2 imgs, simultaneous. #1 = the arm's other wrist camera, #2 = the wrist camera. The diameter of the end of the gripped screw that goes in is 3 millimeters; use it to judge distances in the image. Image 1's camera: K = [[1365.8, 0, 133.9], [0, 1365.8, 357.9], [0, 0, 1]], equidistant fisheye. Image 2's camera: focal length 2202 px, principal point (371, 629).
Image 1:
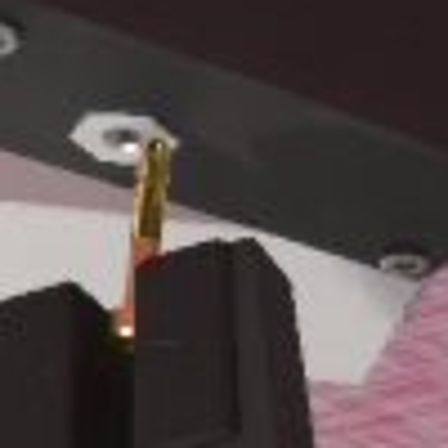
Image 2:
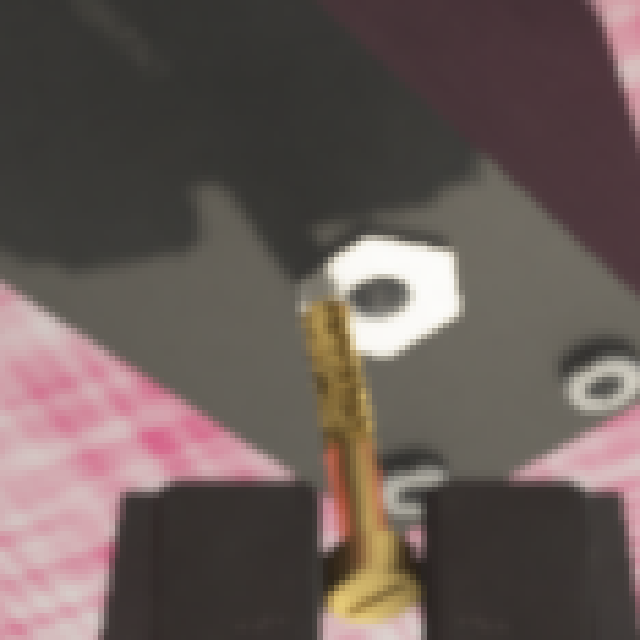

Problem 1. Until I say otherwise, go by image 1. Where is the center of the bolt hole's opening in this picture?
(123, 139)
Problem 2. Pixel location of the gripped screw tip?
(155, 146)
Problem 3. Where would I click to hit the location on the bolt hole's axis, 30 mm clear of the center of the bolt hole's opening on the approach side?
(87, 429)
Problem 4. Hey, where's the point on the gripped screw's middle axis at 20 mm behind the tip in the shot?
(135, 335)
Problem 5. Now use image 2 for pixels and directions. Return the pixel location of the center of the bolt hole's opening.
(378, 298)
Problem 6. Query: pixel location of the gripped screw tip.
(326, 313)
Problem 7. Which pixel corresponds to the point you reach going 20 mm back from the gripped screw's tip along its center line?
(373, 585)
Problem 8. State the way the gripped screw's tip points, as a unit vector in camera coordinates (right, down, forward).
[-0.14, -0.84, 0.53]
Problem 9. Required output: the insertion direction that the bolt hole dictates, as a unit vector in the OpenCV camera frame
[-0.16, -0.83, 0.53]
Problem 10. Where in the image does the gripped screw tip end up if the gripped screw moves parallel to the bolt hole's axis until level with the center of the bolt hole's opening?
(324, 300)
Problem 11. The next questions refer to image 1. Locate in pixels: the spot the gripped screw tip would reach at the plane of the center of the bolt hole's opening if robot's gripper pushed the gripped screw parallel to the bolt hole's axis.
(156, 136)
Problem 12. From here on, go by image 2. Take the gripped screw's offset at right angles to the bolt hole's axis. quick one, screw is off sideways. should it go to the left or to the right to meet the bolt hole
to the right
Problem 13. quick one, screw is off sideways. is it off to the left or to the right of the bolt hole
to the left
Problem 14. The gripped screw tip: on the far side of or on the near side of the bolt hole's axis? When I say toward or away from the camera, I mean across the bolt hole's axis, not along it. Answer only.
near side
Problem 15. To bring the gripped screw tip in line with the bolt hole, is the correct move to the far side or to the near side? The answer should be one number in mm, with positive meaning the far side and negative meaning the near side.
0.9
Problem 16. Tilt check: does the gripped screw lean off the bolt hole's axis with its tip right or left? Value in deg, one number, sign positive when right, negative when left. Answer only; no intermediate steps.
1
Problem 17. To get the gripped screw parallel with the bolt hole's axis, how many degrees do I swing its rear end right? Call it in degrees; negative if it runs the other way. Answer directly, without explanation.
1
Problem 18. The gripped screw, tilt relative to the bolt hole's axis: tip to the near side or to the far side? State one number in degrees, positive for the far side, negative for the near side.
0
